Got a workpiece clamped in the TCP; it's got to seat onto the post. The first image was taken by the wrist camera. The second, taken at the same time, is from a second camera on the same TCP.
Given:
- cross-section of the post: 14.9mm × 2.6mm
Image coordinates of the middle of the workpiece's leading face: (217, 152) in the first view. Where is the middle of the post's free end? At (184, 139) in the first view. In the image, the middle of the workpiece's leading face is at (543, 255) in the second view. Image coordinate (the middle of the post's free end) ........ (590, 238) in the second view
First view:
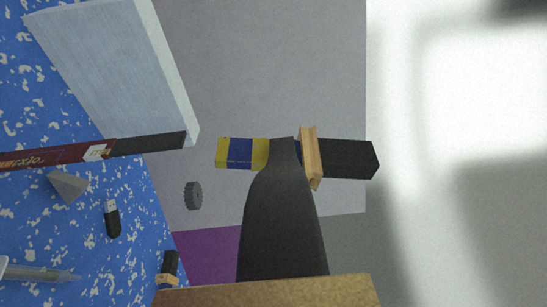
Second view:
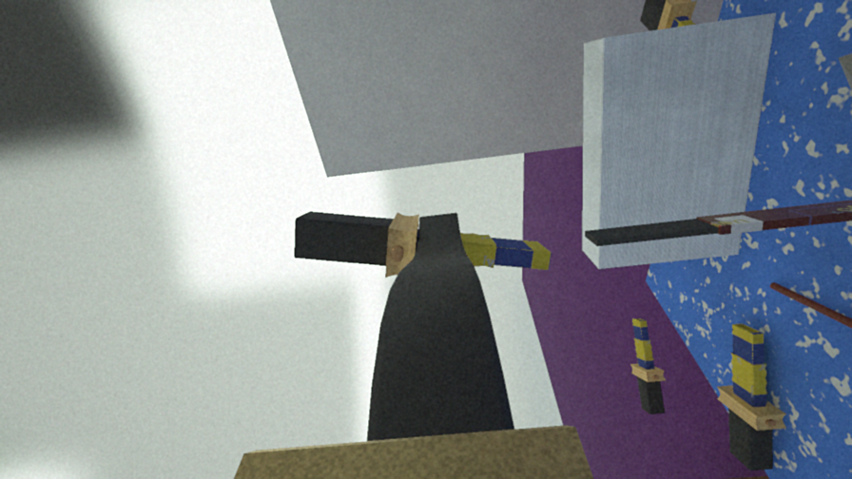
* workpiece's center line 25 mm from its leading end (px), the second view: (479, 249)
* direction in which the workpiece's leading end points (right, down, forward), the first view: [-1.00, -0.05, -0.07]
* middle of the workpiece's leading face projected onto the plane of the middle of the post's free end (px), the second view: (604, 248)
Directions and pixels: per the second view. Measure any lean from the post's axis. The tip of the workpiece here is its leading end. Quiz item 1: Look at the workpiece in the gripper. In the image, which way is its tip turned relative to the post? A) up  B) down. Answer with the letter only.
B
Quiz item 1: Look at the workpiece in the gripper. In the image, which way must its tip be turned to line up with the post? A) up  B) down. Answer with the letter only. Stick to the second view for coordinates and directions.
A
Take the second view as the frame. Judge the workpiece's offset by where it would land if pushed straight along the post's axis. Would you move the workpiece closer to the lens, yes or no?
No
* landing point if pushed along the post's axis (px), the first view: (179, 156)
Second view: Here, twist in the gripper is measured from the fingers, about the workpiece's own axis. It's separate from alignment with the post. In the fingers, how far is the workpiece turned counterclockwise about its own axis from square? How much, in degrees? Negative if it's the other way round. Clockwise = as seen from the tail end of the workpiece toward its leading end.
19
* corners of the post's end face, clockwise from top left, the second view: (584, 230), (597, 240), (597, 246), (584, 236)
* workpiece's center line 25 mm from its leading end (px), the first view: (259, 154)
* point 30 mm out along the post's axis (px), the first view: (230, 133)
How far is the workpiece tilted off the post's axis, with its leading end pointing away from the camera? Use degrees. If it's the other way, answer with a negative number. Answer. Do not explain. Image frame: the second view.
6
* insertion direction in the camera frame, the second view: [0.99, -0.11, -0.07]
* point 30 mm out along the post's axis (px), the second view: (518, 246)
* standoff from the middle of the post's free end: 23.2 mm
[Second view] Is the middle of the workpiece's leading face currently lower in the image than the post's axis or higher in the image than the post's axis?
lower
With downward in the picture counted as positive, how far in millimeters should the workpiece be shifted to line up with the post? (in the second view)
-4.7 mm
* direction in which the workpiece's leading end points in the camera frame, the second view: [1.00, 0.09, 0.01]
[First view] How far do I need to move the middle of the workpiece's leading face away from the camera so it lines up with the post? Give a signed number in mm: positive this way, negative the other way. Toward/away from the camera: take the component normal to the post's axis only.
11.2
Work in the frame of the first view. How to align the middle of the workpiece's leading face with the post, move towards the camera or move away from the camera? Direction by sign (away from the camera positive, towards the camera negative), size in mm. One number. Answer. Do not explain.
11.2
